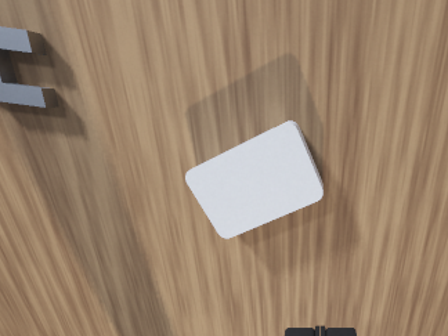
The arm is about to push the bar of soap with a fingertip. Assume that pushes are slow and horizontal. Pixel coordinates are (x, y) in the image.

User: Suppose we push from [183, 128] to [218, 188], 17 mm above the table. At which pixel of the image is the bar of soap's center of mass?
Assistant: [257, 181]

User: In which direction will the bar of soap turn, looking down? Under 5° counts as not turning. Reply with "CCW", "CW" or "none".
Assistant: CCW
